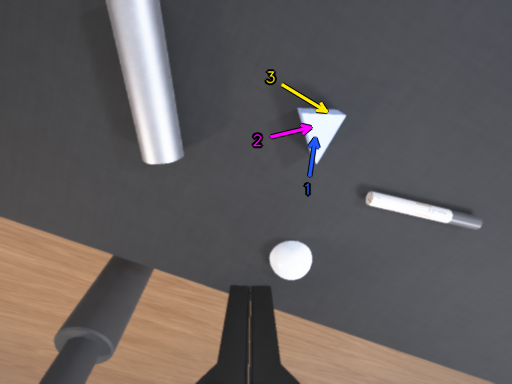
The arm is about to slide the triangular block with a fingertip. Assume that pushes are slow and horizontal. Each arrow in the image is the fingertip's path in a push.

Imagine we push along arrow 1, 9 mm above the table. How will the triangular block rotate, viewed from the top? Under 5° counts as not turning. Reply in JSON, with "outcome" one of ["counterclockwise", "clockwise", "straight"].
{"outcome": "straight"}
